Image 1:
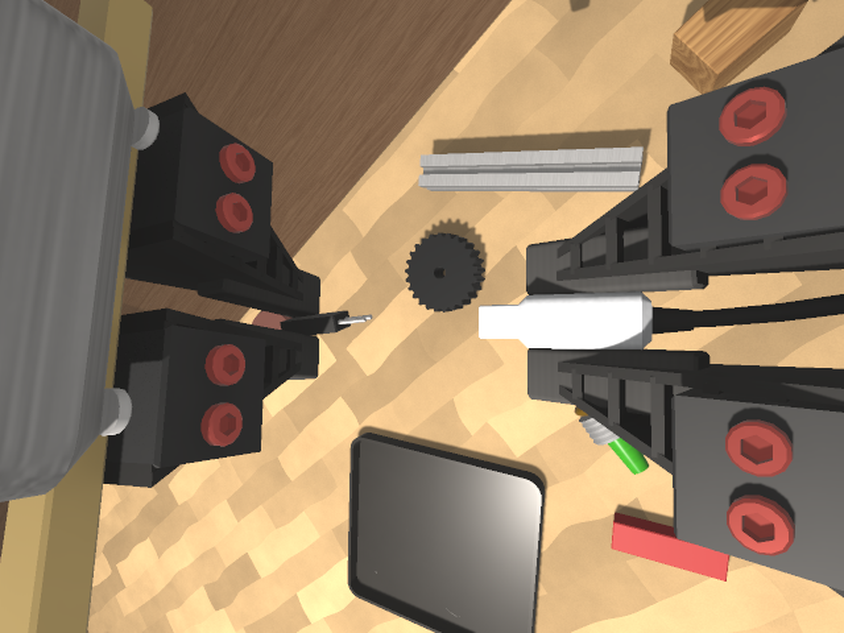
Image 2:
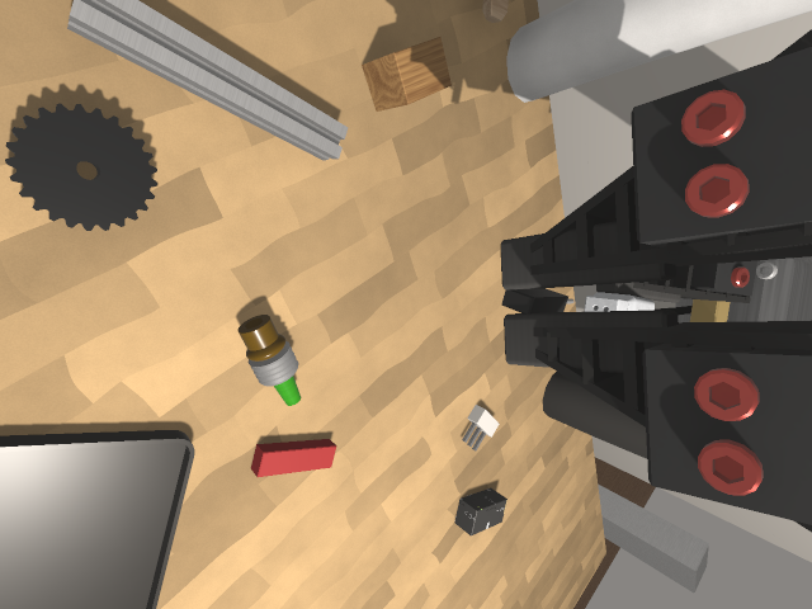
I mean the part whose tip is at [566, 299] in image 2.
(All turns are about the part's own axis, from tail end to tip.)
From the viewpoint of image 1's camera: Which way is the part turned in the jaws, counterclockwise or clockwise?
counterclockwise
